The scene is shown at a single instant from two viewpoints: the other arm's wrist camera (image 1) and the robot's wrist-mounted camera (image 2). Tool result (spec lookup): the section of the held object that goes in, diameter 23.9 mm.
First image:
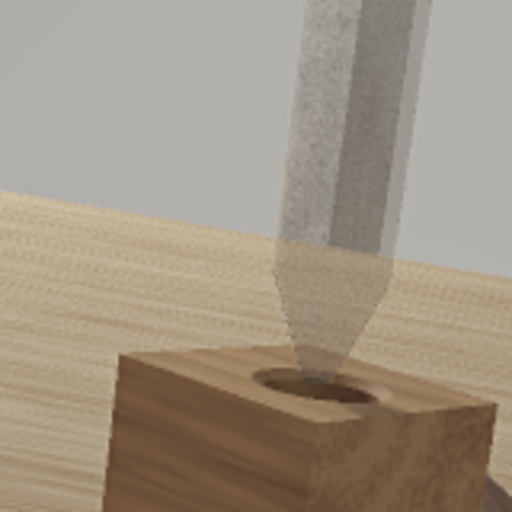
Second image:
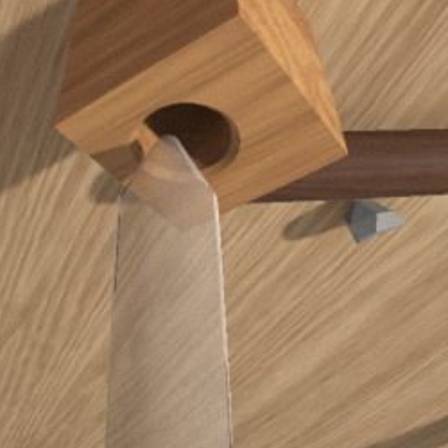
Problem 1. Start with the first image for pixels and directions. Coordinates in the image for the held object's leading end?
[316, 380]
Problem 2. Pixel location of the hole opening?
[321, 385]
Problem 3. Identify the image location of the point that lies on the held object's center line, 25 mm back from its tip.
[333, 258]
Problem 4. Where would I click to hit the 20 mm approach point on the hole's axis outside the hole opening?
[335, 289]
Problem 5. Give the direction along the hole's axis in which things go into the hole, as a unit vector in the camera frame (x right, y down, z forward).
[-0.15, 0.97, 0.21]
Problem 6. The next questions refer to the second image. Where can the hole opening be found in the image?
[185, 144]
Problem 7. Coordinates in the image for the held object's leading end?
[167, 143]
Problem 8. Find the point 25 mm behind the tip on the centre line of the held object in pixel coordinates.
[167, 218]
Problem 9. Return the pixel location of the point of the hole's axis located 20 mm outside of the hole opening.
[186, 201]
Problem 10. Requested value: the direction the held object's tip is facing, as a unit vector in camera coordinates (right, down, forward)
[-0.01, -0.72, 0.69]
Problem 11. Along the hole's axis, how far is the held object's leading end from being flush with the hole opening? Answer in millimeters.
2 mm
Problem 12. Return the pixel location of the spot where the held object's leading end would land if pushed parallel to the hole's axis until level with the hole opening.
[167, 138]
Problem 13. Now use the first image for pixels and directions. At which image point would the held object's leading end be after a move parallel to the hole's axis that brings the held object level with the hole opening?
[315, 389]
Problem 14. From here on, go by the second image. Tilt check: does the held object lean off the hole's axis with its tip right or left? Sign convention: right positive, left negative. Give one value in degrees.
0
